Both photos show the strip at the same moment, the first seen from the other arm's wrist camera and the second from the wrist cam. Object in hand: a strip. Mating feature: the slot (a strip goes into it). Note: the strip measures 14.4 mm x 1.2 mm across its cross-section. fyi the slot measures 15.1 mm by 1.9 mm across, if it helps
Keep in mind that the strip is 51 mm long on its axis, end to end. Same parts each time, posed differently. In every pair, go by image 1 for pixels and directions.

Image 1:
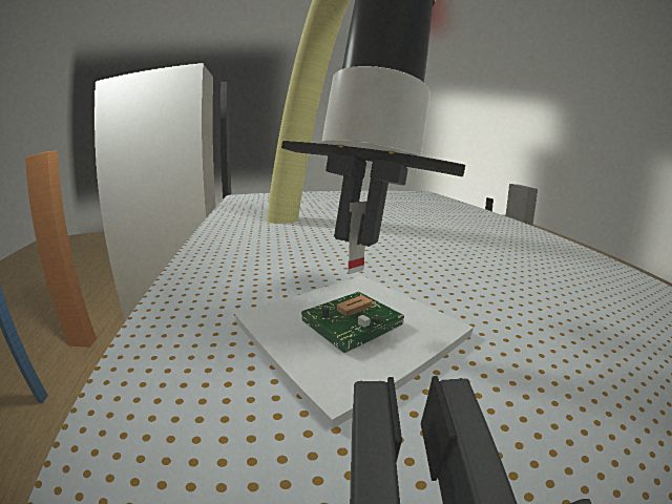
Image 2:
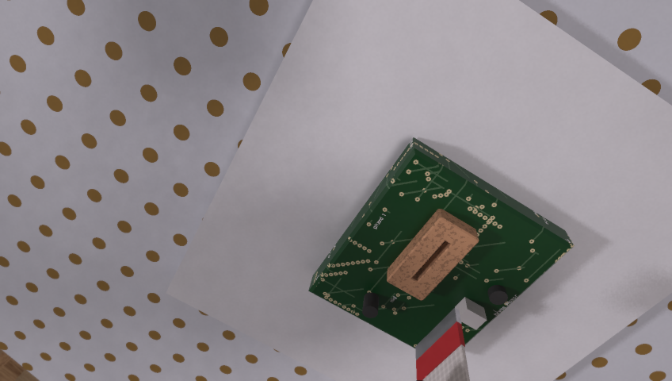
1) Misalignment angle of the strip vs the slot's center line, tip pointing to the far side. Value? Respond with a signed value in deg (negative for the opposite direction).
+0.3

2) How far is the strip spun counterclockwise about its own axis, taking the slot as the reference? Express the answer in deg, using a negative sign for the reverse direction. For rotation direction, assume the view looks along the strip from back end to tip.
0.0

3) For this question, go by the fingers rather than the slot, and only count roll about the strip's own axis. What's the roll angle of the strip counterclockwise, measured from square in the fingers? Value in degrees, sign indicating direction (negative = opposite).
-29.7

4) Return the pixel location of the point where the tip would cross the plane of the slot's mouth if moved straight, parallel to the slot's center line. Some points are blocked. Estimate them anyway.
(354, 302)

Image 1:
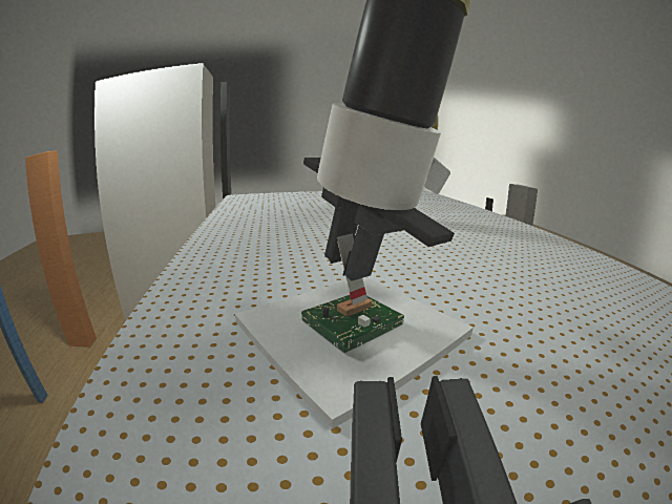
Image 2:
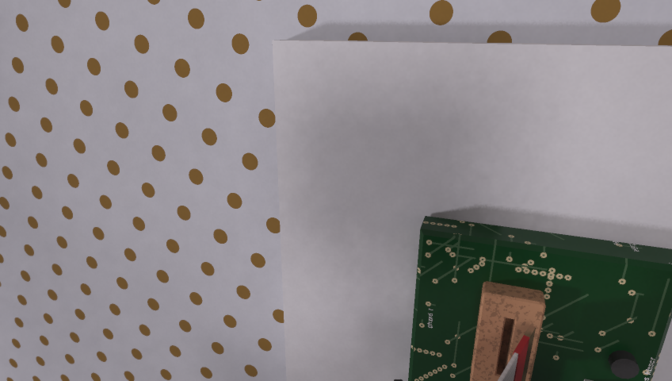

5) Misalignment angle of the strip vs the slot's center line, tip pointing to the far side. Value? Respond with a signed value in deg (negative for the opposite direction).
-13.9

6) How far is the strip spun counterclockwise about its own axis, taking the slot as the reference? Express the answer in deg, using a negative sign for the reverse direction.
0.0

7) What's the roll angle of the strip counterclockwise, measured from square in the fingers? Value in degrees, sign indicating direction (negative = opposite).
+1.5

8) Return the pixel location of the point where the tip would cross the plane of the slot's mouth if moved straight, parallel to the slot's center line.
(359, 304)

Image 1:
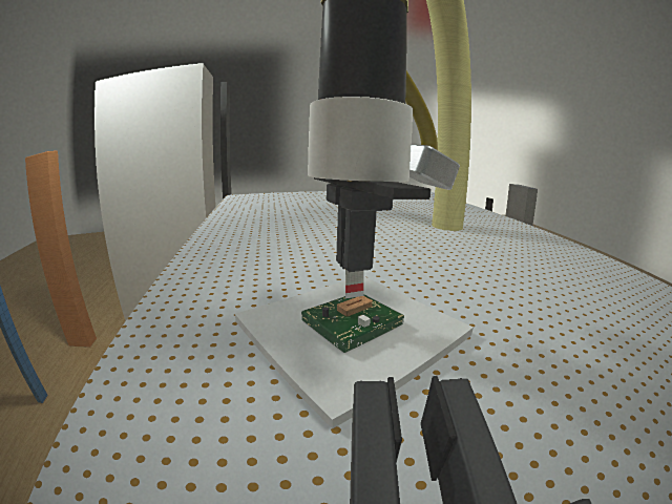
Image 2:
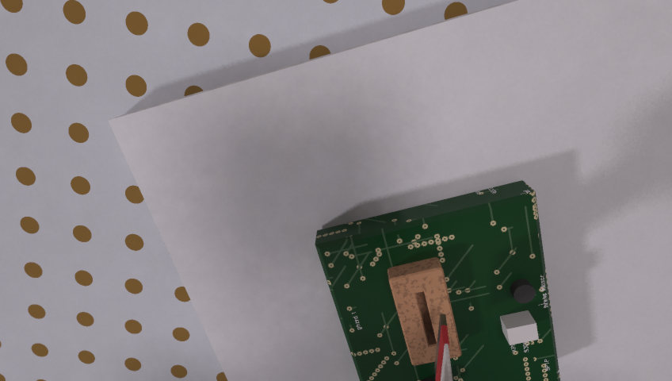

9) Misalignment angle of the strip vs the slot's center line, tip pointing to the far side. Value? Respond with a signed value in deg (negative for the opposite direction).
-7.4

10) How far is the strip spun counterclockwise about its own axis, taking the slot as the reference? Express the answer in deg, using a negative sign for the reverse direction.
-16.3

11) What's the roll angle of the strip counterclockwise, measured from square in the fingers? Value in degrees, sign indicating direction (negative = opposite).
-0.1

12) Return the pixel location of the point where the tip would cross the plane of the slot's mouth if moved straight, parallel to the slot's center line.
(354, 303)

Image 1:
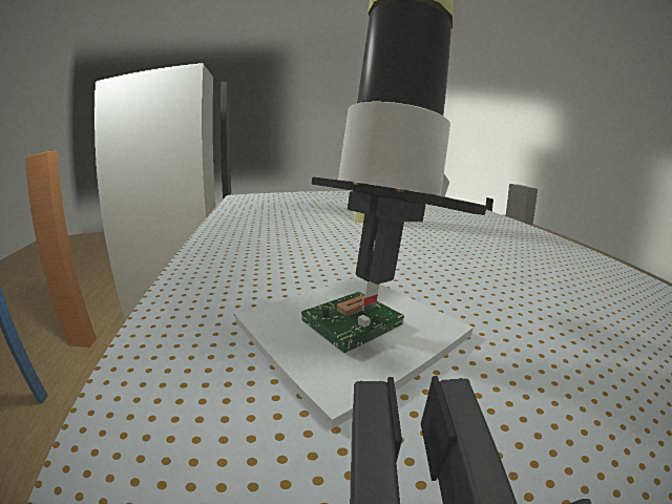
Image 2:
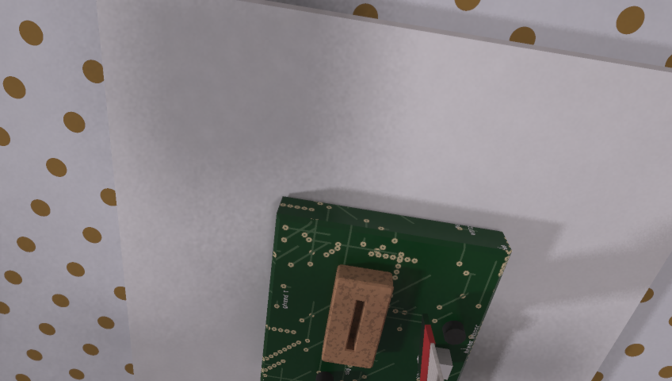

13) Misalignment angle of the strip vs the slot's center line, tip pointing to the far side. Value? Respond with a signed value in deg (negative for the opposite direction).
-6.3

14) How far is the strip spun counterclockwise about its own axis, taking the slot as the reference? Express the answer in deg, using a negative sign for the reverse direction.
+8.2

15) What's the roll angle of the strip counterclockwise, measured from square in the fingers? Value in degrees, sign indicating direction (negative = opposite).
0.0

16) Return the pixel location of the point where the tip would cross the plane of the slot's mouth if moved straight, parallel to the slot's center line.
(369, 310)

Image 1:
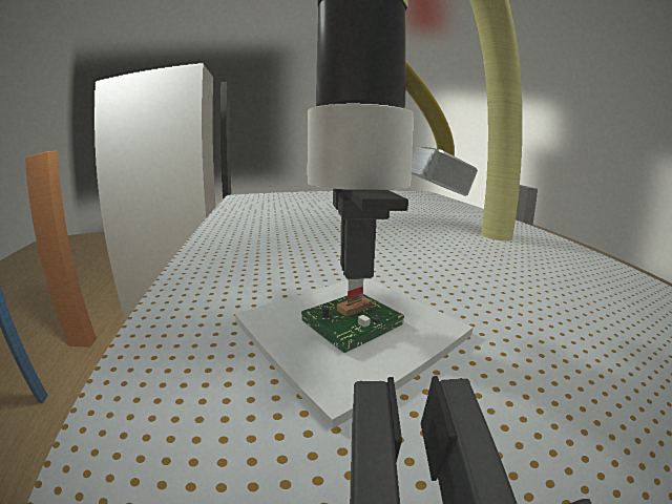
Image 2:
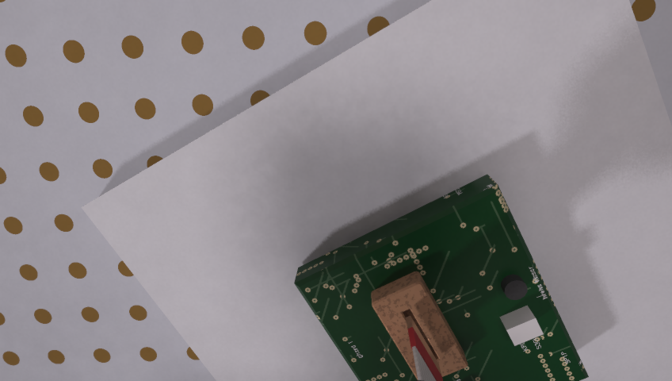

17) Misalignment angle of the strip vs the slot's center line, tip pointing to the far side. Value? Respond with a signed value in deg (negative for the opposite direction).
-0.1

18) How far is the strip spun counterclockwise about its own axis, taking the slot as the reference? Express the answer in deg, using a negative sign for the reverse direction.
0.0

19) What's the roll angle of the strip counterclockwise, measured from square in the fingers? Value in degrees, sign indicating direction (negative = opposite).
+30.1

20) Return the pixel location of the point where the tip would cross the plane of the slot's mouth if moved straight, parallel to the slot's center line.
(355, 302)
